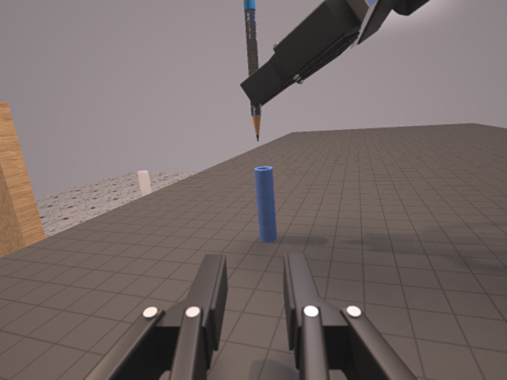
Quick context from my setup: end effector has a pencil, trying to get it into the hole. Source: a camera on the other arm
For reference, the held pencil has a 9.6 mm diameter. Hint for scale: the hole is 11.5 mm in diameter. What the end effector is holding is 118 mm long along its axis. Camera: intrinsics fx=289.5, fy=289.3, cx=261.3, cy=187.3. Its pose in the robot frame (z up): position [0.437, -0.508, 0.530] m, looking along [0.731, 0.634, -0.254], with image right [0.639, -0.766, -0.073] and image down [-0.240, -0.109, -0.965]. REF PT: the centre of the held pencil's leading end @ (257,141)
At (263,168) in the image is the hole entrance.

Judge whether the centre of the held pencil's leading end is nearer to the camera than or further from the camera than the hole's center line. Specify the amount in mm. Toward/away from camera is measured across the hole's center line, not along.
Unclear from this view: somewhere between 16.0 mm nearer and 5.0 mm further. I'd look again from closer, or from another side.

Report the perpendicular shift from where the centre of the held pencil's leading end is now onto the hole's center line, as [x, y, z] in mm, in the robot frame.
[2.0, -2.4, 0.0]

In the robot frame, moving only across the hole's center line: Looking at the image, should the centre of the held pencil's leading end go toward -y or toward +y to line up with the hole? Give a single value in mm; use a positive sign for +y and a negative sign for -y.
-2.4

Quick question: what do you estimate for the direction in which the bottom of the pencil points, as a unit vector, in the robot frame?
[-0.06, -0.03, -1.00]

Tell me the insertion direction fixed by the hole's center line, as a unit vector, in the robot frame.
[0.00, 0.00, -1.00]

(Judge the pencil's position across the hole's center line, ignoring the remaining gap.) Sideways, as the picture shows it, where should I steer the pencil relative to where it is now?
Further right

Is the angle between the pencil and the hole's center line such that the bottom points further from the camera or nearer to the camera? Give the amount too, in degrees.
Nearer, 4°
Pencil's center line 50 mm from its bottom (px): (254,83)
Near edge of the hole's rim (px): (263,169)
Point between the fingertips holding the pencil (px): (251,96)
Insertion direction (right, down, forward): [0.07, 0.96, 0.25]
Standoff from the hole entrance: 24.6 mm
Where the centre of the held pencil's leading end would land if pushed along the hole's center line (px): (260,168)
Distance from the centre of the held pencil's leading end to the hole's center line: 3.1 mm
